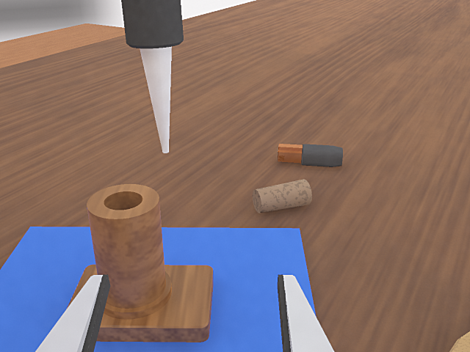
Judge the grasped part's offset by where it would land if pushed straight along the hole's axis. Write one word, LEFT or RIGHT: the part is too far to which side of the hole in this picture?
RIGHT

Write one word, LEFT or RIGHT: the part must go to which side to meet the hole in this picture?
LEFT

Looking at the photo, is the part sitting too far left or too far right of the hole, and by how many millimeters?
Too far right, 16 mm

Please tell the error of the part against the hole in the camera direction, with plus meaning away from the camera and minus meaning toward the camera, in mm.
+4 mm

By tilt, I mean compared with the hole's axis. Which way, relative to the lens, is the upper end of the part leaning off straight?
Away from the lens

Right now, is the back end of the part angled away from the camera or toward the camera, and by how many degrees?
Away from the camera, 4 degrees

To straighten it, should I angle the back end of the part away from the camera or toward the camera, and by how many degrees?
Toward the camera, 4 degrees
